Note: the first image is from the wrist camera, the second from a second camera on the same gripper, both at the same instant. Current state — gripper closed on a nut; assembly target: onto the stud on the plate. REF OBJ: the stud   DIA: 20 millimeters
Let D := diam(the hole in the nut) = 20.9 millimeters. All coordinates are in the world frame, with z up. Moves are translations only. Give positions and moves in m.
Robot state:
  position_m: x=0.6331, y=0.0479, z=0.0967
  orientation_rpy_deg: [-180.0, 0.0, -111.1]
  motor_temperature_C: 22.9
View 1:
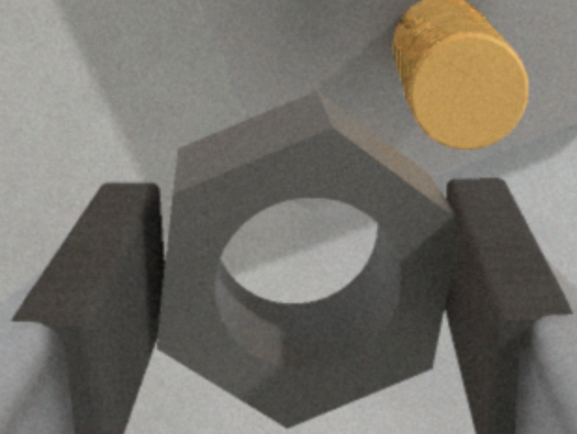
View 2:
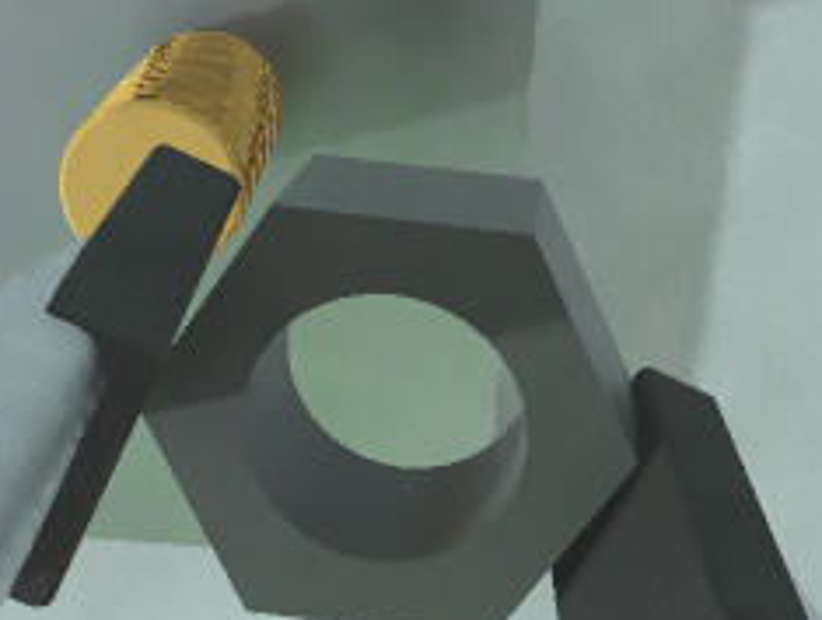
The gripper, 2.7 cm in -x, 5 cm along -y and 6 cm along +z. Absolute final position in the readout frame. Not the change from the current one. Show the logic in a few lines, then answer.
Now at x=0.6331, y=0.0479, z=0.0967
Move by x=-0.0270, y=-0.0500, z=0.0600
x: 0.6331 - 0.0270 = 0.6061
y: 0.0479 - 0.0500 = -0.0021
z: 0.0967 + 0.0600 = 0.1567
Final answer: x=0.6061, y=-0.0021, z=0.1567
